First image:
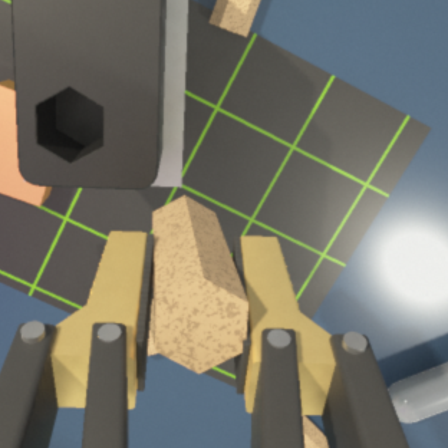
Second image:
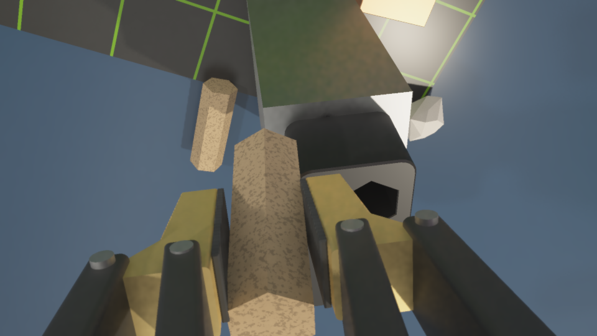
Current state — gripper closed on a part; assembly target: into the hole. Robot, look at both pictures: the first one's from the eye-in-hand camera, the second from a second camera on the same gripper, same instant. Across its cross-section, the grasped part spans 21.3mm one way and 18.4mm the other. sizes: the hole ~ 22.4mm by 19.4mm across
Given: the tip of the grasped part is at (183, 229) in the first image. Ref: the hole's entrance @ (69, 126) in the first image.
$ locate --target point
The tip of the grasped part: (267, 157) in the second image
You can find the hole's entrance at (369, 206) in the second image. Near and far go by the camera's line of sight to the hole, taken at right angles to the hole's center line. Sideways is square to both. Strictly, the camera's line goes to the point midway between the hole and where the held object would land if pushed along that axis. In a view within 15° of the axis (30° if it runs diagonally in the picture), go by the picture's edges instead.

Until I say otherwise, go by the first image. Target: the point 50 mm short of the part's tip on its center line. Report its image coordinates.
(197, 306)
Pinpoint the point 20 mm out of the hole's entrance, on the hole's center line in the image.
(54, 139)
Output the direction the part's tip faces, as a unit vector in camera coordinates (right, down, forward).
[-0.07, -0.27, 0.96]
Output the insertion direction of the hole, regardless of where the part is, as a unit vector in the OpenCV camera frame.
[0.00, -0.27, 0.96]
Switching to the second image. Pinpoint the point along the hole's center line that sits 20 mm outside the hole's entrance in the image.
(384, 247)
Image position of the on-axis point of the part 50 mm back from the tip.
(270, 289)
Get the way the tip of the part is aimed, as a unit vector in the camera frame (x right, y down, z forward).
[-0.07, -0.62, 0.78]
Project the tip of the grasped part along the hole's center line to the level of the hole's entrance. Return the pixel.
(266, 150)
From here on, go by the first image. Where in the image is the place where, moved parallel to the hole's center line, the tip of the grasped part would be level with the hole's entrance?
(183, 225)
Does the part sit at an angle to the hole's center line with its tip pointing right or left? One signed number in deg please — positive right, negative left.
-3
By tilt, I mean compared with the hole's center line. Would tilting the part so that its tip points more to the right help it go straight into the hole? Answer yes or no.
yes
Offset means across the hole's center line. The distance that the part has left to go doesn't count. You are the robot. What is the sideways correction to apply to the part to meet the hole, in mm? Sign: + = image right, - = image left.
-42.1 mm
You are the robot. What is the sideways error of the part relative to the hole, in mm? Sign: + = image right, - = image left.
+42.1 mm
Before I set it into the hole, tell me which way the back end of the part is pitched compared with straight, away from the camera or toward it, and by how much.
Toward the camera by 2°
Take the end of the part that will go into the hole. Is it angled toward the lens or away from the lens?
Away from the lens
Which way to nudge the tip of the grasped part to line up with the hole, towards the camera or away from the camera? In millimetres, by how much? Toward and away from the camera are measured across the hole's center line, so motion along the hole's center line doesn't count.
Towards, 15.7 mm
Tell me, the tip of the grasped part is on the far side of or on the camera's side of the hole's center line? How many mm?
Far side, 15.7 mm
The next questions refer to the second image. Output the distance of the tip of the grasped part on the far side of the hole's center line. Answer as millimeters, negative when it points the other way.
-34.9
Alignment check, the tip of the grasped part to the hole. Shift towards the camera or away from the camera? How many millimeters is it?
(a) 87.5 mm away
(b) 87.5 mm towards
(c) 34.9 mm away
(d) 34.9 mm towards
c
